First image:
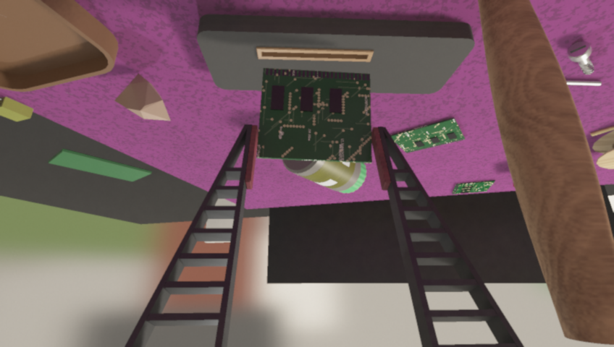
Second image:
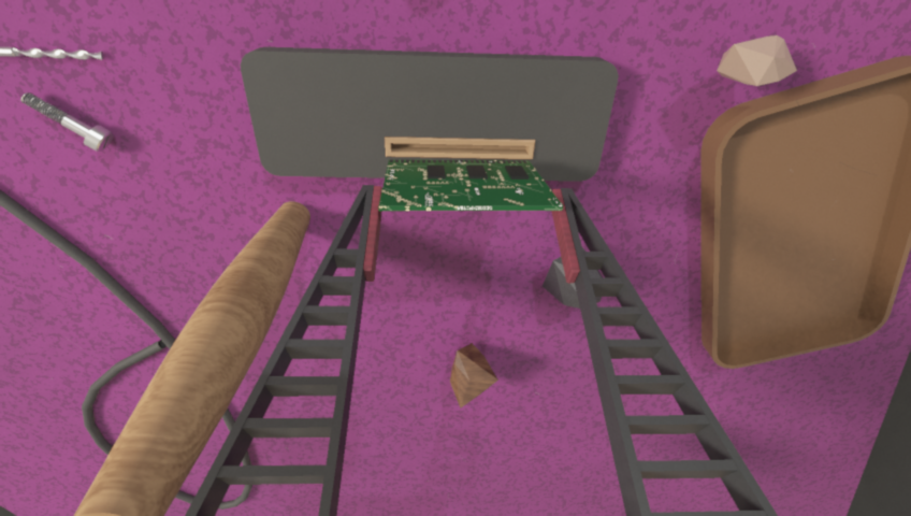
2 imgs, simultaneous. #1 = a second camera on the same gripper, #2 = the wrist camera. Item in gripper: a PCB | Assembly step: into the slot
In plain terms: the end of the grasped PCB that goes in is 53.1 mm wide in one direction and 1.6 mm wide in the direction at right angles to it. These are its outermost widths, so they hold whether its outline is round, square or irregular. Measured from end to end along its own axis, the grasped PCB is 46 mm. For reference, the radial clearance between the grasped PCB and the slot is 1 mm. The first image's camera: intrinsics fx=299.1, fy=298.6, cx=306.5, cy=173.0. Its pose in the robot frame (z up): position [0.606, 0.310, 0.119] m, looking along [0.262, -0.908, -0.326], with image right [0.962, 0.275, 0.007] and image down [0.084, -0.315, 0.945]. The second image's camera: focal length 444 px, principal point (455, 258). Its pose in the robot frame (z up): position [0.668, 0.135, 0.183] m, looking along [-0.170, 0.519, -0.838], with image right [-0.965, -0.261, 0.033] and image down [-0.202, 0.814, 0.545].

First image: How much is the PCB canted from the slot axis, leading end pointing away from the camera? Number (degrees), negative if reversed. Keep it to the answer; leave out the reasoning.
-4
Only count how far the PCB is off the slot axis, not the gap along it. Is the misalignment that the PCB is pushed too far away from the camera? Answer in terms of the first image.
No
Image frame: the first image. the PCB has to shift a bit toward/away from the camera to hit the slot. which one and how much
away, 1.3 mm
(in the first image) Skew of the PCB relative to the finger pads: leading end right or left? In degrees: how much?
Right, 2°
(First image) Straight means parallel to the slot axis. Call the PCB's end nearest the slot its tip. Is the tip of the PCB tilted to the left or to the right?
The tip is tilted to the right.
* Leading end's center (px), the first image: (316, 71)
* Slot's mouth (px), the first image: (315, 55)
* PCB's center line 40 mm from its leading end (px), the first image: (314, 147)
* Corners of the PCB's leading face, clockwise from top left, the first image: (264, 67), (368, 73), (367, 75), (265, 69)
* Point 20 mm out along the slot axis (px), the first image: (315, 88)
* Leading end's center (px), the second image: (459, 162)
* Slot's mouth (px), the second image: (460, 148)
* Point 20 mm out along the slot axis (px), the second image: (462, 167)
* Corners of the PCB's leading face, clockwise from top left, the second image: (390, 159), (527, 160), (526, 164), (390, 163)
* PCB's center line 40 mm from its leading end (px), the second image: (470, 200)
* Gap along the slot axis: 10.8 mm
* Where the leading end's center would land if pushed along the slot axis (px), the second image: (458, 152)
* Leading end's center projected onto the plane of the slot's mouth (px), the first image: (316, 53)
